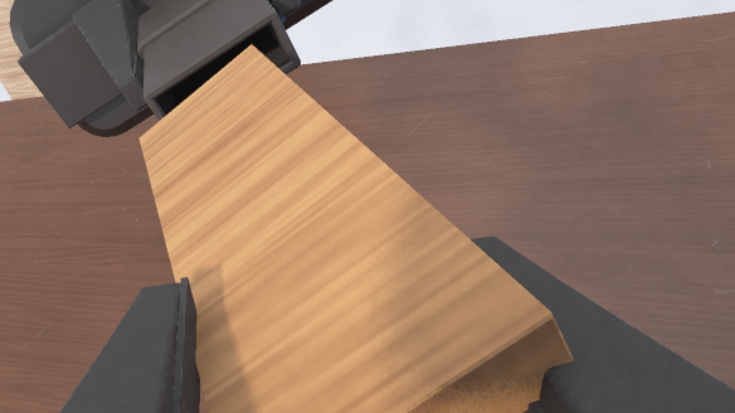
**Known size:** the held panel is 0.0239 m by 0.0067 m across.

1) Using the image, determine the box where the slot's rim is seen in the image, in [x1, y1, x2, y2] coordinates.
[154, 23, 290, 133]
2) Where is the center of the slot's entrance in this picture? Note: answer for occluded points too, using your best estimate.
(222, 80)
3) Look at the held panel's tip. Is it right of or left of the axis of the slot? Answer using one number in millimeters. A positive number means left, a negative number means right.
4
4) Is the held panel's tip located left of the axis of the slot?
Yes
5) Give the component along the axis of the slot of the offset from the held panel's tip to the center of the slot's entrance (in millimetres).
12
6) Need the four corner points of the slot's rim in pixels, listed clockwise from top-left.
(154, 99), (271, 23), (290, 61), (177, 133)
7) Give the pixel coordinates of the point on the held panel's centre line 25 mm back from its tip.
(235, 158)
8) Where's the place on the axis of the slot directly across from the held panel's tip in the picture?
(229, 102)
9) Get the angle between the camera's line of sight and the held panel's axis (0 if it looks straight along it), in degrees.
18
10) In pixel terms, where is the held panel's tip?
(206, 108)
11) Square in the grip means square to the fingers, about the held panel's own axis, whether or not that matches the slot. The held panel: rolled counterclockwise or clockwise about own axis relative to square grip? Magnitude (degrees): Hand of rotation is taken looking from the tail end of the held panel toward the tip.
26 degrees counterclockwise
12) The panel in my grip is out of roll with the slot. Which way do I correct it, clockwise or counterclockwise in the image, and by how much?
Clockwise, by 5°.
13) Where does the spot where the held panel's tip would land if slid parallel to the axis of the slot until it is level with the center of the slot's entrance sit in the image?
(201, 86)
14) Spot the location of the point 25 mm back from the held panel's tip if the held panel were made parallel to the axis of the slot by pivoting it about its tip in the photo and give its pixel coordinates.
(219, 167)
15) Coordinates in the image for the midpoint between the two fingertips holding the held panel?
(316, 286)
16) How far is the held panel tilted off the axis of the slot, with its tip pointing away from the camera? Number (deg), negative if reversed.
1
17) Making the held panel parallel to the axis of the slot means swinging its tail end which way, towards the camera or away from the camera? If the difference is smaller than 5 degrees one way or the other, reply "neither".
neither
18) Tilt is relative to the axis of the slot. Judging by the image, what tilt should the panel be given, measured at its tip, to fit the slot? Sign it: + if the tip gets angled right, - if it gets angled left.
6°
